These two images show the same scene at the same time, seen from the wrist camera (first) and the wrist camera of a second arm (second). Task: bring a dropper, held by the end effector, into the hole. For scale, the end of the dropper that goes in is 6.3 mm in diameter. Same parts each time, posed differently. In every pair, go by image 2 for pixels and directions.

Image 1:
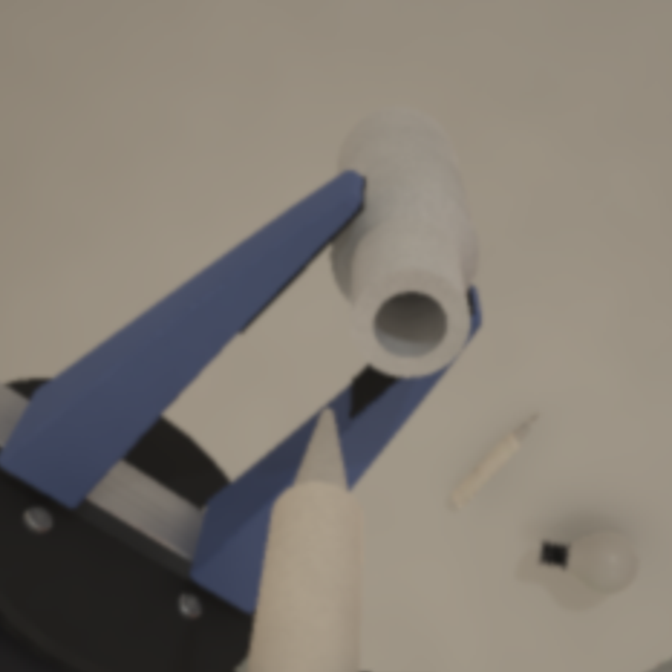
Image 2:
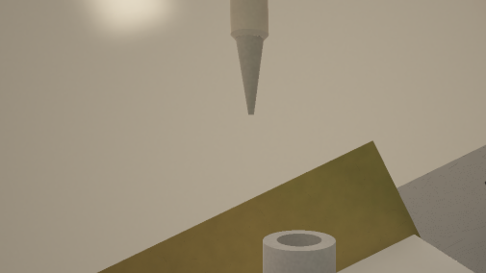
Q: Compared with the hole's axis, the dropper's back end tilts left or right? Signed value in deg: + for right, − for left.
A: -1

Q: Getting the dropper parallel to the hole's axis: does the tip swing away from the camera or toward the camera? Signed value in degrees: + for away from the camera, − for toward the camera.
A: 1

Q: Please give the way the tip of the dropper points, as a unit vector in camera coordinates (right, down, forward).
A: [0.02, 1.00, -0.02]

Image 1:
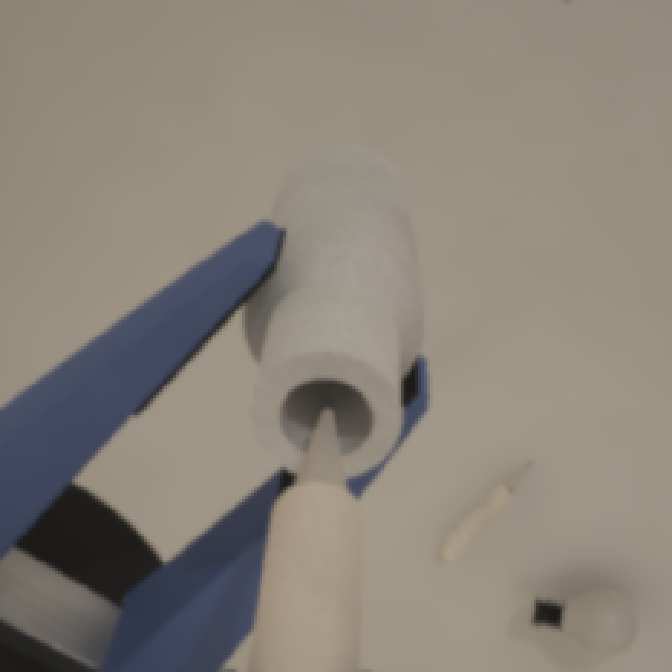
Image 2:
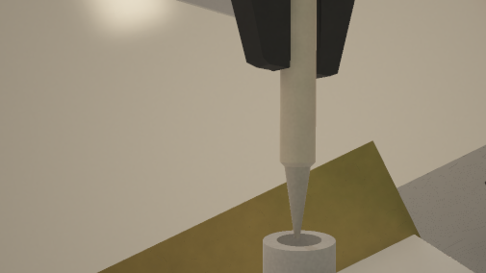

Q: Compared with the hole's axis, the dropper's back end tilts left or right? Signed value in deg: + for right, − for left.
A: 0

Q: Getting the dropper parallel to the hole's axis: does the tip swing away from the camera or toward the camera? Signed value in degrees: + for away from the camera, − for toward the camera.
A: 0

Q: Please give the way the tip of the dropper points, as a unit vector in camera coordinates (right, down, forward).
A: [-0.01, 1.00, -0.01]
